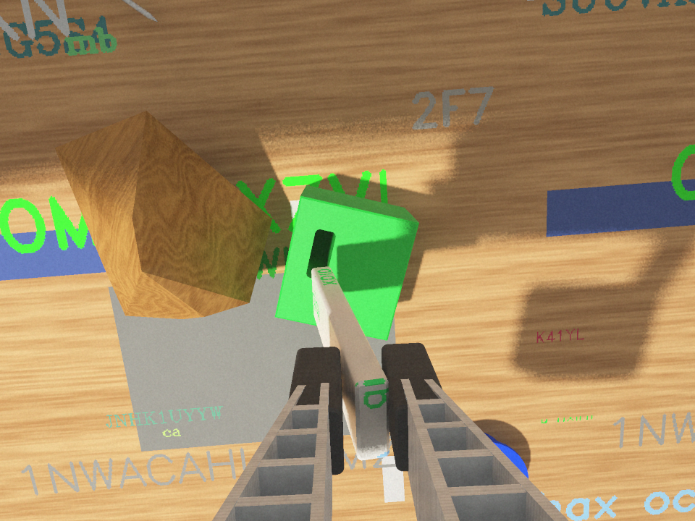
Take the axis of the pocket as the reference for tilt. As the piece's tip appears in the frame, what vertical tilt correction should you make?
Tip tilted down
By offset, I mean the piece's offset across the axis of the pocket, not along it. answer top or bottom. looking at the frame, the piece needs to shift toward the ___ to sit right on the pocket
top
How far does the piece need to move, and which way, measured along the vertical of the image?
8.1 mm toward the top
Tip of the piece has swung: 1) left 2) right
1
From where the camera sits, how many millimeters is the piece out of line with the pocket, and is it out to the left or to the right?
1.0 mm, to the right
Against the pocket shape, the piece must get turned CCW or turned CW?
CW
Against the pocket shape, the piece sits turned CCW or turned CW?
CCW
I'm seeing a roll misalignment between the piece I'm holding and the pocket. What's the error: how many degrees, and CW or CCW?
15° CCW
